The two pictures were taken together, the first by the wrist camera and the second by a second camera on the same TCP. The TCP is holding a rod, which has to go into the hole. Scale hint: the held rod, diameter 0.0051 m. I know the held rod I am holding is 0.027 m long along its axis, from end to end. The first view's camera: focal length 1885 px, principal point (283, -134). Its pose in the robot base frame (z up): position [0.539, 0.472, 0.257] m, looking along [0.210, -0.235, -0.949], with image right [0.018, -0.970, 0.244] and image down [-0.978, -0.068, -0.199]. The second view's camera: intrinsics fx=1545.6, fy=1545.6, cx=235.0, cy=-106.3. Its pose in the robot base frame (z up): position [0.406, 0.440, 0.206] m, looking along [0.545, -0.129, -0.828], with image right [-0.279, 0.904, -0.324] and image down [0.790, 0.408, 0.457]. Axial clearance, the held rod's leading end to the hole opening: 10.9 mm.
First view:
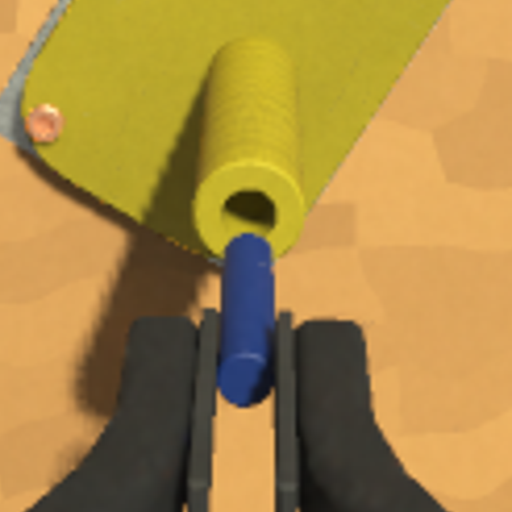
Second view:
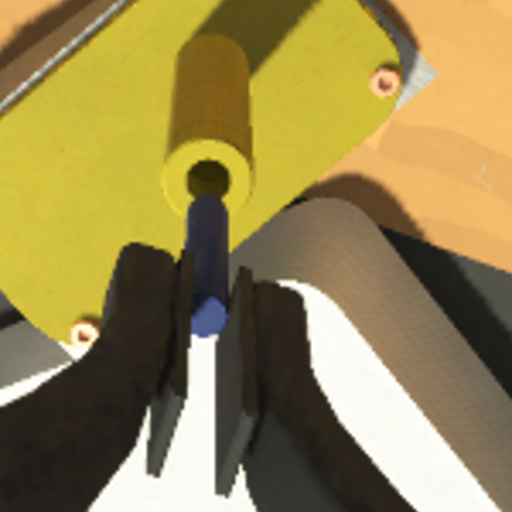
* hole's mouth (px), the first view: (249, 215)
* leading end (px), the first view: (248, 256)
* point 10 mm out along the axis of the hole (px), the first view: (248, 252)
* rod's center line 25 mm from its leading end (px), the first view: (245, 368)
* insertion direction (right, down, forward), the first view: [-0.01, -0.19, 0.98]
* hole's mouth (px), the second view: (208, 181)
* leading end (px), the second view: (207, 213)
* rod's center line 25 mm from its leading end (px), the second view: (204, 305)
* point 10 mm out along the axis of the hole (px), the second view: (207, 211)
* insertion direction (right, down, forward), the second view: [-0.01, -0.19, 0.98]
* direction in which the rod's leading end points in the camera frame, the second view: [-0.01, -0.19, 0.98]
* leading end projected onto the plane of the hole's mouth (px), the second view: (208, 180)
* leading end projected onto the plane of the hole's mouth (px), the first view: (249, 215)
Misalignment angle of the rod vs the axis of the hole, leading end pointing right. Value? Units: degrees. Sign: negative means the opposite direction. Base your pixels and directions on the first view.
0
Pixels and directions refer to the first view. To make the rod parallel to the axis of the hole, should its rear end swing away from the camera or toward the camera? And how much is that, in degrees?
0°
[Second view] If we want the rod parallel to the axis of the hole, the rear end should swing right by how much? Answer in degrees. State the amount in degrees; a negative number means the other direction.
0
